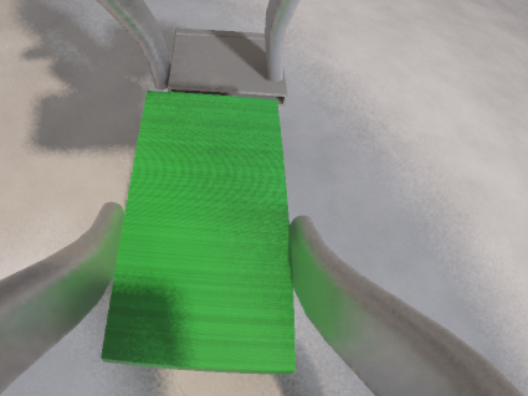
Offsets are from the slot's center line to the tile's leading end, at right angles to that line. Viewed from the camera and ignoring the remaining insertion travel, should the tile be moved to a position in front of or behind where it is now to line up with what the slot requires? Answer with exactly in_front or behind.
behind

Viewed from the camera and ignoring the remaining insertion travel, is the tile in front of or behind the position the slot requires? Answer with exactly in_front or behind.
in_front

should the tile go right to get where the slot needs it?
yes

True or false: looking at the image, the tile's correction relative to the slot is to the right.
True

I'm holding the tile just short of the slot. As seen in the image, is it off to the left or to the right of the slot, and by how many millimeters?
To the left, 6.4 mm
